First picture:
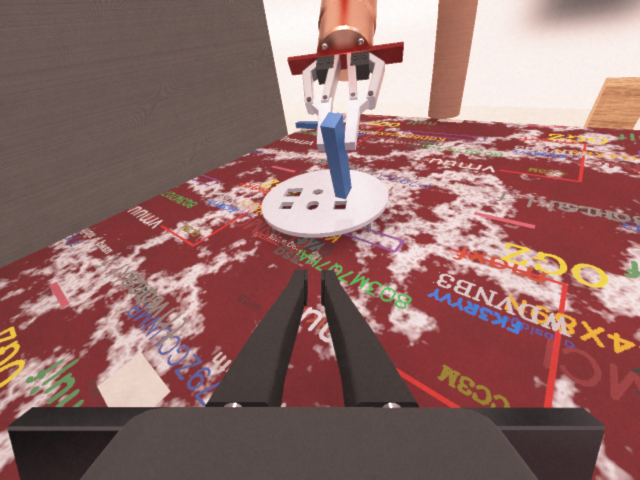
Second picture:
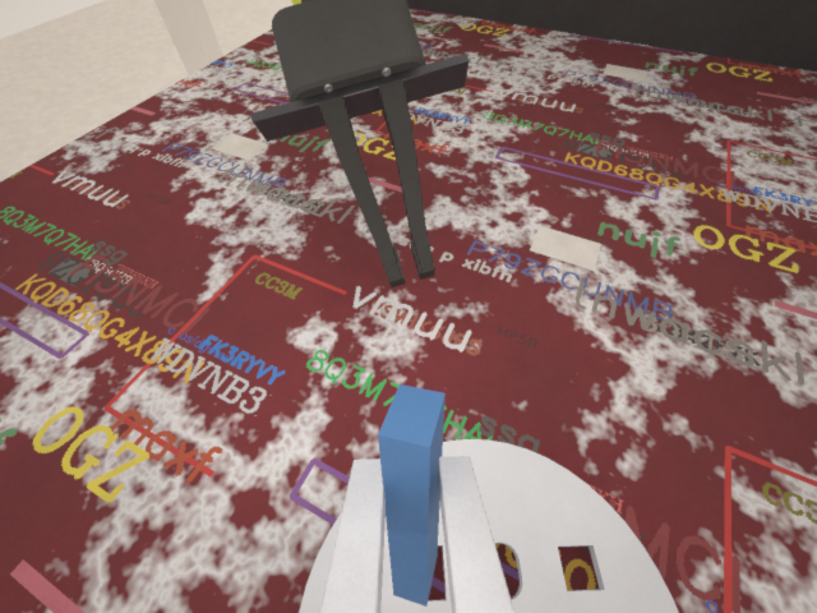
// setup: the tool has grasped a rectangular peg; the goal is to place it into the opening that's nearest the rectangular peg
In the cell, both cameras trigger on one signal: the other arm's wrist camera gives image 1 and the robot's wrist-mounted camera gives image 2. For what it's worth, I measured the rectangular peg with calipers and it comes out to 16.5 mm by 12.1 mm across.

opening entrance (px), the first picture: (340, 205)
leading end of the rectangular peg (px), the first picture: (343, 192)
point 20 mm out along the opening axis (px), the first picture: (338, 188)
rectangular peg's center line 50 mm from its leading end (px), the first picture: (337, 155)
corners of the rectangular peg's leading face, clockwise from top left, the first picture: (341, 185), (351, 187), (346, 199), (335, 197)
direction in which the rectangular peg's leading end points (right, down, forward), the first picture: [0.18, 0.49, 0.85]
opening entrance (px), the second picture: (427, 572)
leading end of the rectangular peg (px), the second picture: (416, 574)
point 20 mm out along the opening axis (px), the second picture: (429, 573)
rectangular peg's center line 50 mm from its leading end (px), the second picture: (414, 498)
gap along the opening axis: 15 mm
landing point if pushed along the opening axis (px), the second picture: (416, 574)
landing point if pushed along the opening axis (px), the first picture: (344, 204)

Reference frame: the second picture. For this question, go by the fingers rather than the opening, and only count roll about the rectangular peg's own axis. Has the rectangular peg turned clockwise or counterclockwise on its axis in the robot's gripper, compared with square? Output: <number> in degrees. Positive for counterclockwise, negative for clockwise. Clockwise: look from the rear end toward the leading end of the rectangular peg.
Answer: -17.3

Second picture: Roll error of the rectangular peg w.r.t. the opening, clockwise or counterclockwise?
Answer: clockwise

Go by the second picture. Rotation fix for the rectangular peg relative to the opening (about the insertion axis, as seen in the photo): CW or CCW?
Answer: CCW

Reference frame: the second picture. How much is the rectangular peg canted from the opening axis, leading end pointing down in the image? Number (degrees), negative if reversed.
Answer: 22.2

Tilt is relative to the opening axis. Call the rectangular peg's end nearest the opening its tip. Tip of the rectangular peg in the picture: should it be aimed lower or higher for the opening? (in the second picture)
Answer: higher

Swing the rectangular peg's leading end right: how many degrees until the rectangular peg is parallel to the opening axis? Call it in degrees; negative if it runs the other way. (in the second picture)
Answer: -0.3

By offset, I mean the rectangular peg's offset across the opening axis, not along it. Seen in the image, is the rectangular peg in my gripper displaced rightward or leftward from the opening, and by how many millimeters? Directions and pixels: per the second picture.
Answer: Leftward, 5 mm

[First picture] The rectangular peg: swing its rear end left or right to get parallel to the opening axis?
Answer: right

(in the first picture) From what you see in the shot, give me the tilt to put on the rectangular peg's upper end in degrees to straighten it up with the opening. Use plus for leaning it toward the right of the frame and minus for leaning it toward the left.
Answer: 3.7°
